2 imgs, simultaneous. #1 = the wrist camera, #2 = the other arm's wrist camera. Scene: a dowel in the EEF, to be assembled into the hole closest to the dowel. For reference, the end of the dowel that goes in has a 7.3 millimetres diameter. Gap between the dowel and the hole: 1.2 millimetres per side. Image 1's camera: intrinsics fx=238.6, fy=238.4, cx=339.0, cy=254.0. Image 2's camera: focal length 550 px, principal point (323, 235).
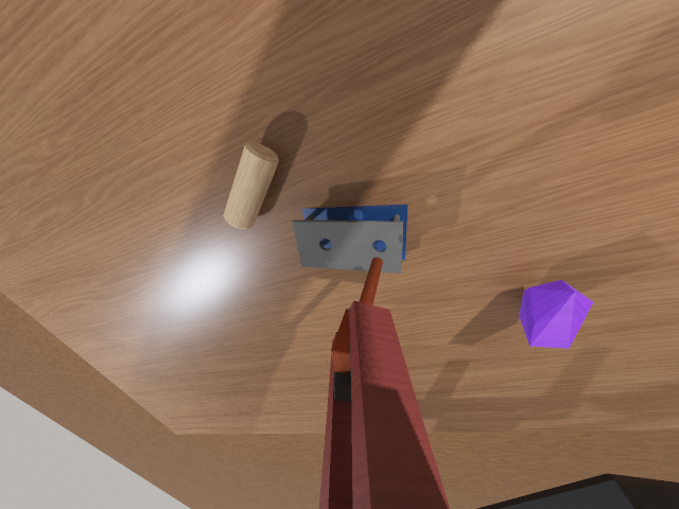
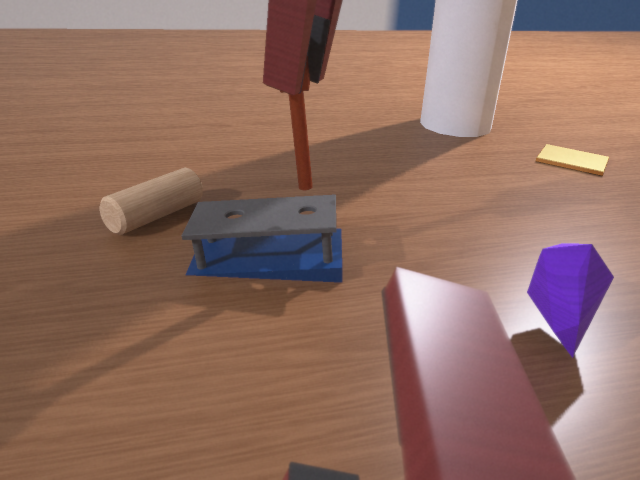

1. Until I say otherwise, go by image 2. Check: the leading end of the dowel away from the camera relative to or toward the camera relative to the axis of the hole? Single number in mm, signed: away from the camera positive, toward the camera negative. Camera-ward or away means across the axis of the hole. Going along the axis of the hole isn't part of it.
-3.3
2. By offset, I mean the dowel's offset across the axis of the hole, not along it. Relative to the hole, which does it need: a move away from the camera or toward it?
away
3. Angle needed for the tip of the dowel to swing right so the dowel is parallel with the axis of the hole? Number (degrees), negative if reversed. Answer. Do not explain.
-0.7
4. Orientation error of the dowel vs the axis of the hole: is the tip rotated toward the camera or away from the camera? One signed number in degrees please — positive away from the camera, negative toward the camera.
1.3
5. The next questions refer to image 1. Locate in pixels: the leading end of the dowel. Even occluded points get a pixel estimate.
(377, 261)
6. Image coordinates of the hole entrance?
(379, 246)
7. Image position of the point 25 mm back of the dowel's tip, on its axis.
(370, 285)
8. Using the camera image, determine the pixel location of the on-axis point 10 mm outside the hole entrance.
(377, 254)
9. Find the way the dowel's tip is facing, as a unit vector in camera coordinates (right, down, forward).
[0.28, -0.51, 0.82]
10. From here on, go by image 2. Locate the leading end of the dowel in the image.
(305, 187)
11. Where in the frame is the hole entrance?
(306, 210)
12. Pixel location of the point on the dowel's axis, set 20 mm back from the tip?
(302, 151)
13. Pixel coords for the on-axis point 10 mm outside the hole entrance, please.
(305, 193)
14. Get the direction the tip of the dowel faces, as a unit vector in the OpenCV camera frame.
[0.08, 0.86, 0.50]
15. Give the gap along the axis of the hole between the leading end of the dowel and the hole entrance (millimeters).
14.7
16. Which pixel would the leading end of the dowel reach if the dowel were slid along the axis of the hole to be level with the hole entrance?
(308, 212)
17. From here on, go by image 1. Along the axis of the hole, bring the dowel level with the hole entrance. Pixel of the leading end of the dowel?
(380, 251)
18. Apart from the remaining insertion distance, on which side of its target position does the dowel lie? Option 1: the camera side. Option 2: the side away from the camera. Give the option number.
2
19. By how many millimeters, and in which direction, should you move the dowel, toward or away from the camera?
3.0 mm toward the camera
